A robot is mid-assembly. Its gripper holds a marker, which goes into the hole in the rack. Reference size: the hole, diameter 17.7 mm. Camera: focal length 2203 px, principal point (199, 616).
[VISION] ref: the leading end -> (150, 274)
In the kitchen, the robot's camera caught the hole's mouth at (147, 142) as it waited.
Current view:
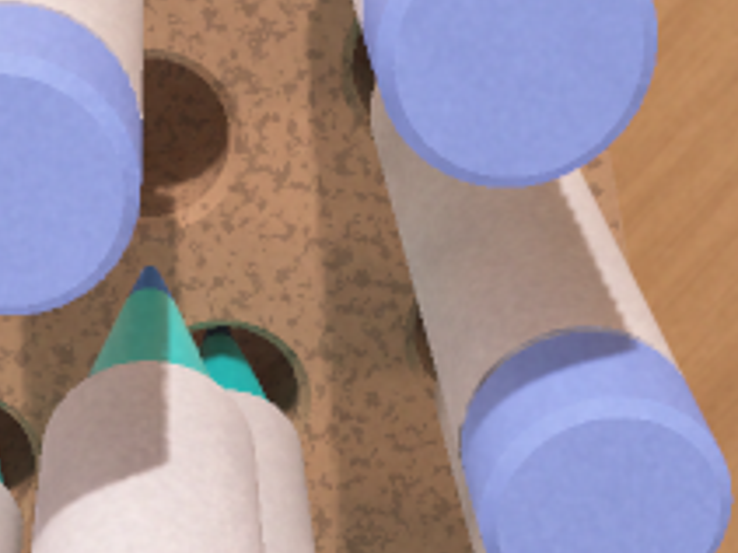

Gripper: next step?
It's lined up and straight, so guide it straight in.
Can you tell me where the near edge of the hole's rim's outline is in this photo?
(148, 61)
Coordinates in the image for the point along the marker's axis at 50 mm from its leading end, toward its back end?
(147, 529)
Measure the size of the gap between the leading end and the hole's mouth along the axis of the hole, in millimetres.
37.1 mm
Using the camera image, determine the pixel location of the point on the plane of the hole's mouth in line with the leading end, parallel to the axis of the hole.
(150, 145)
